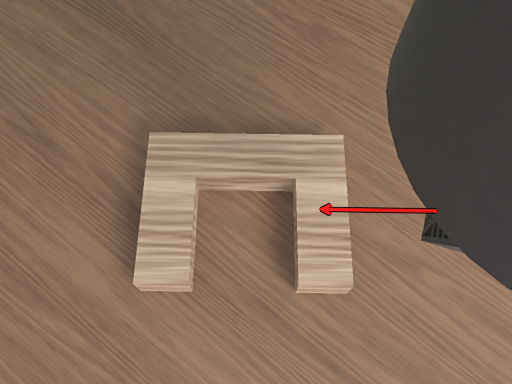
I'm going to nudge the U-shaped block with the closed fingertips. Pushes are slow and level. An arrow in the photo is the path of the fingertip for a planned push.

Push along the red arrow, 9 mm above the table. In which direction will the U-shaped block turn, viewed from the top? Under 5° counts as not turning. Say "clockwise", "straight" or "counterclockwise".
straight
